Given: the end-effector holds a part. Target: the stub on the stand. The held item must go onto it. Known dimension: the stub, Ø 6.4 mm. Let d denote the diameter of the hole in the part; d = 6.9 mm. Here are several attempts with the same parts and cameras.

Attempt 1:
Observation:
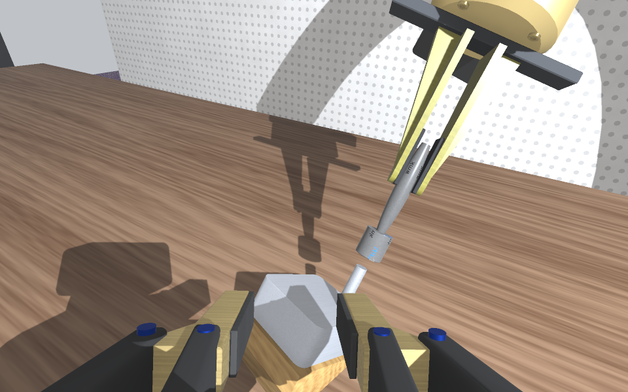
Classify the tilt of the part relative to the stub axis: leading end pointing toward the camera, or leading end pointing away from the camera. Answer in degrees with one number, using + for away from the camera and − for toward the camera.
0

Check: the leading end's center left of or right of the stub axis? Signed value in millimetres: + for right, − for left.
0

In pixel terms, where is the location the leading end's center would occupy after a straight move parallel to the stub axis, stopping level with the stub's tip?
(361,267)

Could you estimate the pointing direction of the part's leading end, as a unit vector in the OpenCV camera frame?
[-0.44, 0.89, 0.11]

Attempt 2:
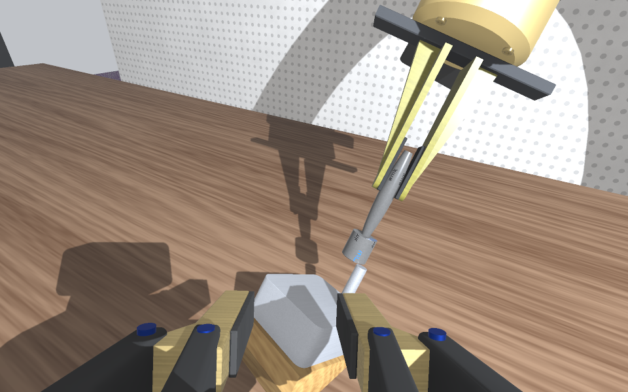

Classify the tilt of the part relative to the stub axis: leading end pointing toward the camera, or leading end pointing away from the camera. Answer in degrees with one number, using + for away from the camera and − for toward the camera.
3

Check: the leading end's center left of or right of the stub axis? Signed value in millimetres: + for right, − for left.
-6

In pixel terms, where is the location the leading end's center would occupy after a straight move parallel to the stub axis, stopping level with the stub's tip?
(353,258)

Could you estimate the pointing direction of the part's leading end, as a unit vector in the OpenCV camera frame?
[-0.43, 0.89, 0.16]

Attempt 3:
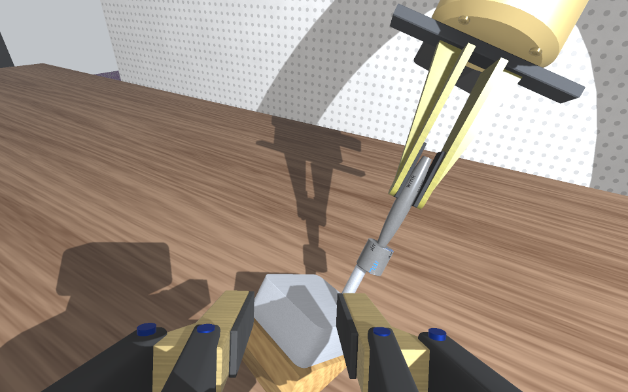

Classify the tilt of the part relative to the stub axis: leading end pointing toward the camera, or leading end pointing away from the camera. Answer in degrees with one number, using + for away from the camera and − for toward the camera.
1

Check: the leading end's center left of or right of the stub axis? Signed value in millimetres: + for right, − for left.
4

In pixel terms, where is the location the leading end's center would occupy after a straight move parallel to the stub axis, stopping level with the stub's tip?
(367,270)

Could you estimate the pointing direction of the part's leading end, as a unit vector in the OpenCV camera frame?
[-0.44, 0.89, 0.12]

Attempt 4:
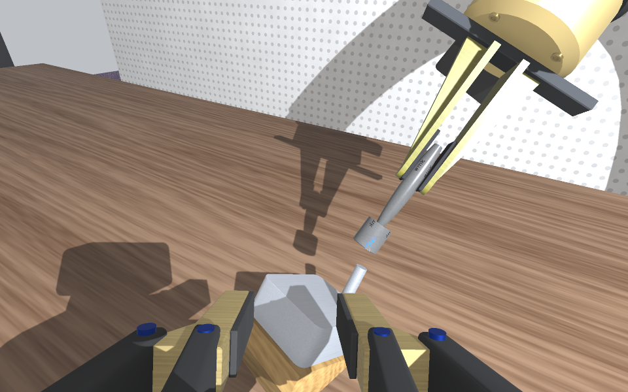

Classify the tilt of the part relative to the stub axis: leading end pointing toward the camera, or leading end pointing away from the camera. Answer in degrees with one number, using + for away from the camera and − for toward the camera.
-5

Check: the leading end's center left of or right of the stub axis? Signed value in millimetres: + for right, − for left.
-4

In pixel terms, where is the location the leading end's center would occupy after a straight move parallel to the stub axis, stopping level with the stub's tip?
(355,263)

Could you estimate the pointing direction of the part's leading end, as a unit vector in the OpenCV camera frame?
[-0.58, 0.81, 0.06]

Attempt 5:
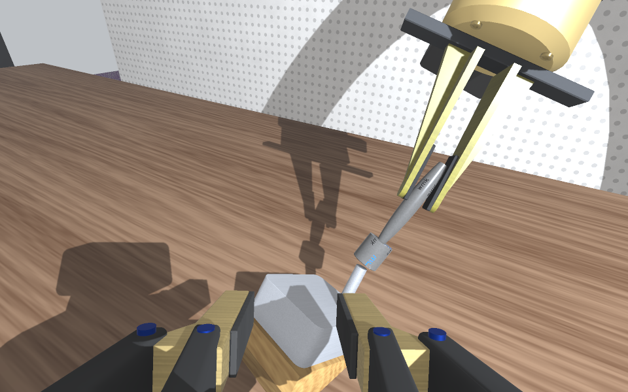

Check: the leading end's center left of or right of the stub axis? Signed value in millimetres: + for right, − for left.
0

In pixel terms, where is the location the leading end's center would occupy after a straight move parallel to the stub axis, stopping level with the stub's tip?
(361,266)

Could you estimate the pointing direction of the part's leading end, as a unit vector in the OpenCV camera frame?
[-0.60, 0.79, 0.11]

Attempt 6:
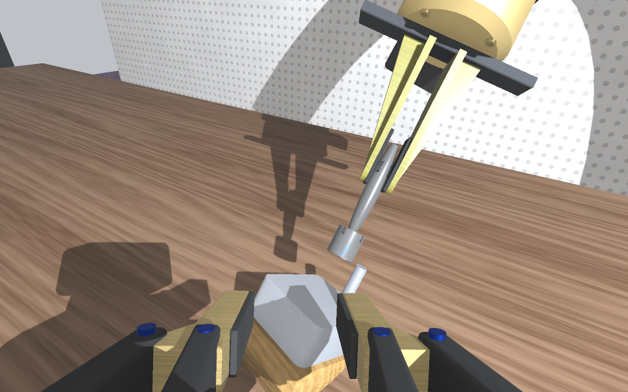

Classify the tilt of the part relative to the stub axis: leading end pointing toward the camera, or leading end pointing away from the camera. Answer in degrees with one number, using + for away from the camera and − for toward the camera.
-12

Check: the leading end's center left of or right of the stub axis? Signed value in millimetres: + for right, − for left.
-13

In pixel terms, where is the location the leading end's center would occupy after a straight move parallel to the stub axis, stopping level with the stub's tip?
(337,258)

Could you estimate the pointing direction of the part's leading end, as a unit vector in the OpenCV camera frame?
[-0.46, 0.88, -0.09]

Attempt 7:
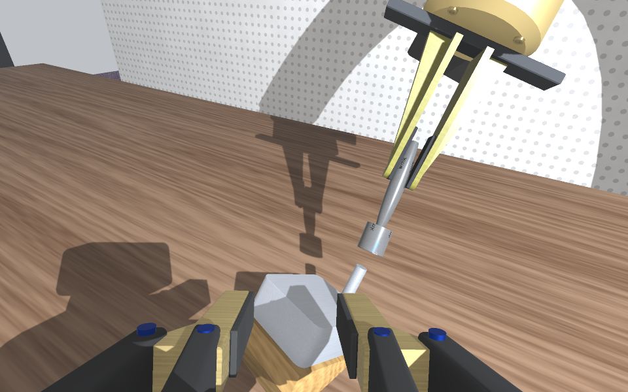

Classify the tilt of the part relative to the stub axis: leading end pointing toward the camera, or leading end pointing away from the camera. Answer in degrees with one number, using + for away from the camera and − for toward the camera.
-10

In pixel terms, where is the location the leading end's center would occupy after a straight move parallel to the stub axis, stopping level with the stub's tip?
(362,266)

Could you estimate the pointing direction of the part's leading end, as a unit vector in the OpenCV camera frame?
[-0.39, 0.92, -0.08]

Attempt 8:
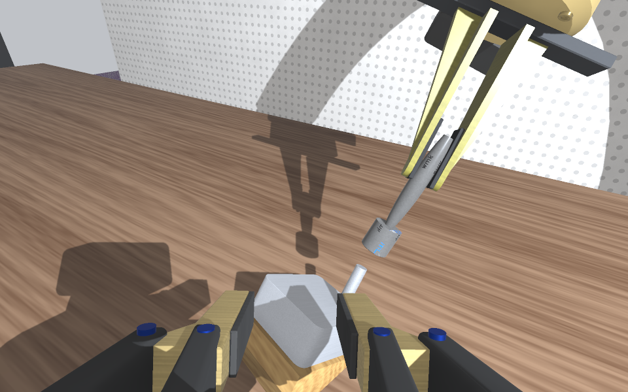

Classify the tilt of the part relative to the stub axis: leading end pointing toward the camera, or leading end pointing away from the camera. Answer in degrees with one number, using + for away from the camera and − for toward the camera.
8

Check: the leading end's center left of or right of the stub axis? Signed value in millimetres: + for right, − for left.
1

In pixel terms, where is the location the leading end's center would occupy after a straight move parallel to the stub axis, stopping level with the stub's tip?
(362,269)

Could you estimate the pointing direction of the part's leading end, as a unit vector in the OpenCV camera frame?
[-0.48, 0.84, 0.26]
